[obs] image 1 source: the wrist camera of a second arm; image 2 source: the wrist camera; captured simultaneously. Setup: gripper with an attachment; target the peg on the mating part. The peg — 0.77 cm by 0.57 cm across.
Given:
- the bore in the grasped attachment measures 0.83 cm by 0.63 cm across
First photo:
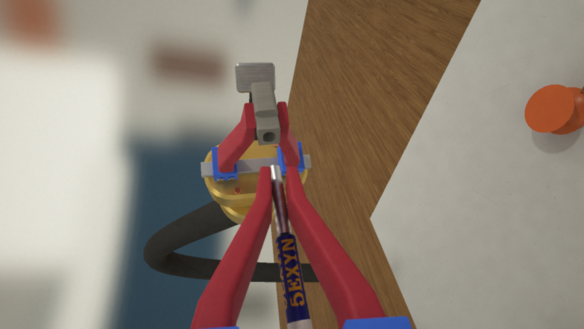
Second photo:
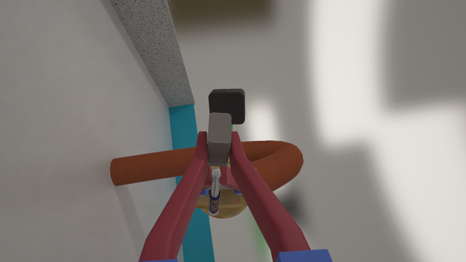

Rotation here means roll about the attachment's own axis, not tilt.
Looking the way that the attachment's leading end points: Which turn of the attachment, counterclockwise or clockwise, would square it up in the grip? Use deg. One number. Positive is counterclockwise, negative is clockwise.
4.1
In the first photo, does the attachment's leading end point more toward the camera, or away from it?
toward
